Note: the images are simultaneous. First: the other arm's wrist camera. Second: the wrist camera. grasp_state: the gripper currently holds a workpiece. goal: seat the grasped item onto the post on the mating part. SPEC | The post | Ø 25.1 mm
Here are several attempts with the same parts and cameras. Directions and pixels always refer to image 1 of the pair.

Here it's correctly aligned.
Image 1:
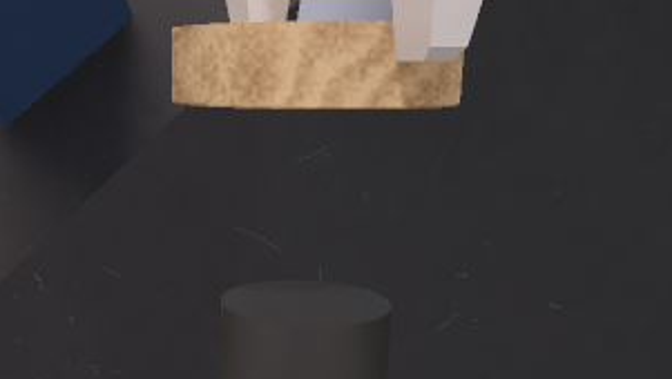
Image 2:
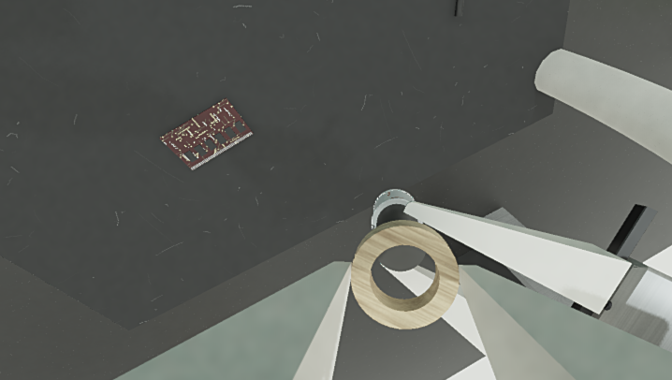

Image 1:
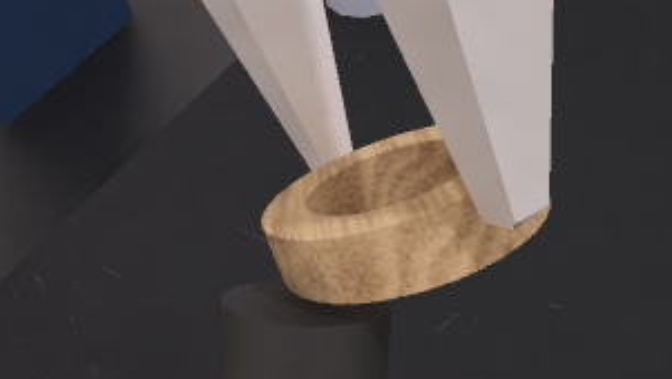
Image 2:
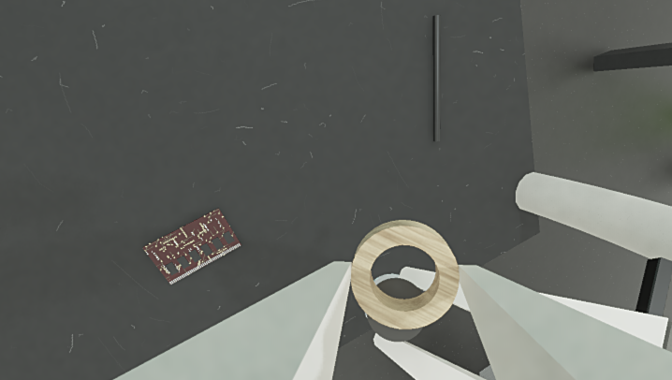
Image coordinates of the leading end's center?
(409, 236)
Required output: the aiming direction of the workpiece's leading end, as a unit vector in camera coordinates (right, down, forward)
[0.38, 0.87, 0.30]

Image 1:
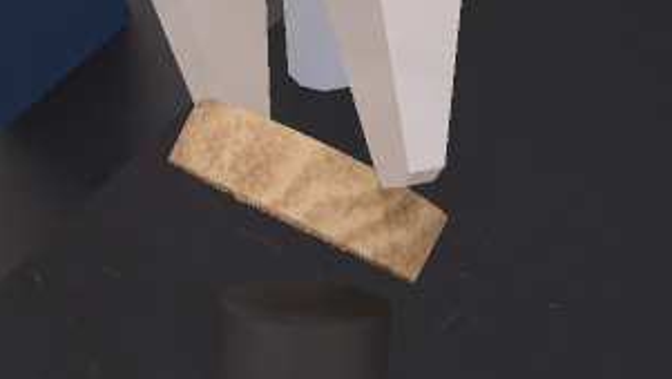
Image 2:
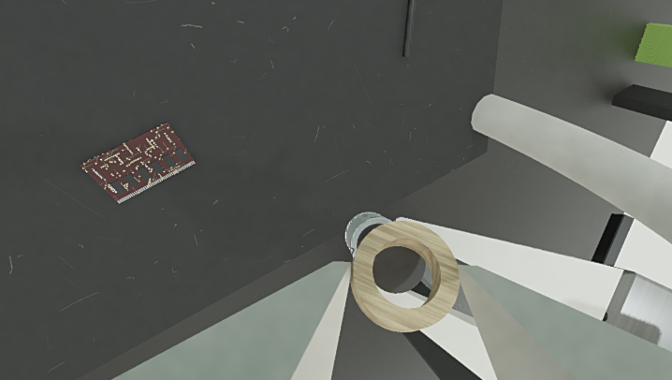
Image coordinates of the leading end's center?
(288, 221)
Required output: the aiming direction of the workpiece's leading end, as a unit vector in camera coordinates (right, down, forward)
[-0.44, 0.89, 0.07]
